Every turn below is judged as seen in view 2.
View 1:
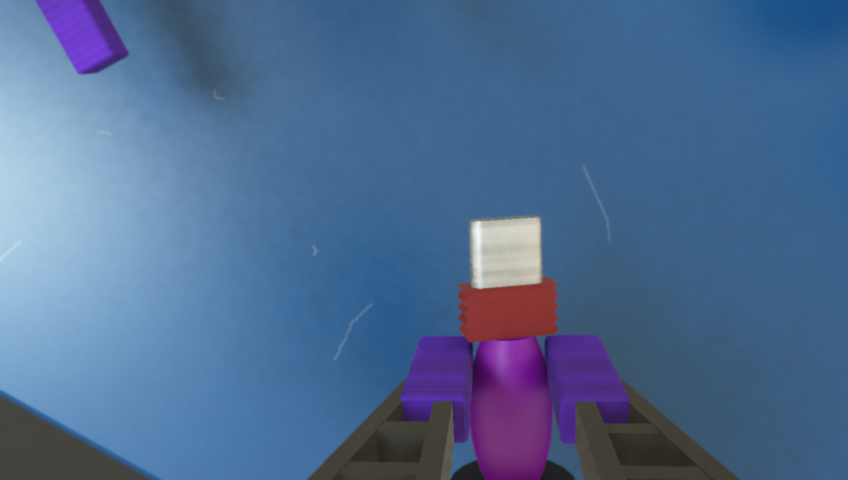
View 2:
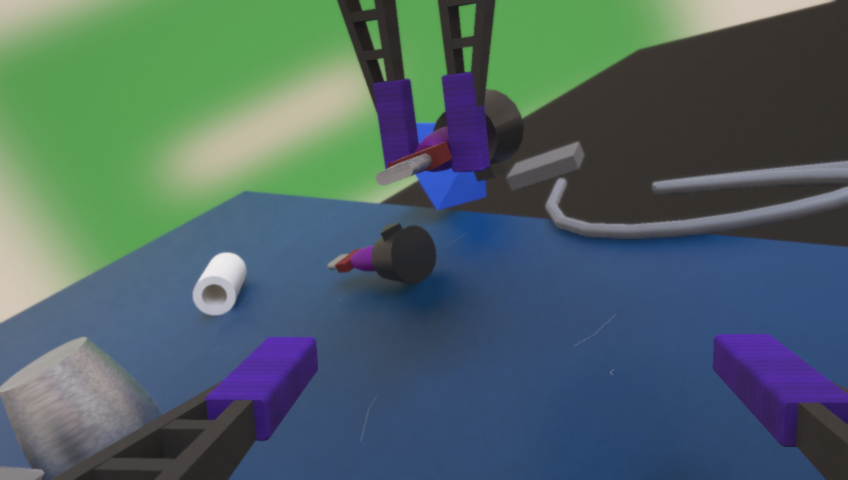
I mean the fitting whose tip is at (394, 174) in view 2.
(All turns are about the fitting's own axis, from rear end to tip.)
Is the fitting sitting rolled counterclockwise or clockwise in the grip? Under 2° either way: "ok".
counterclockwise

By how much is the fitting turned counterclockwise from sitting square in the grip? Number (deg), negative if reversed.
15
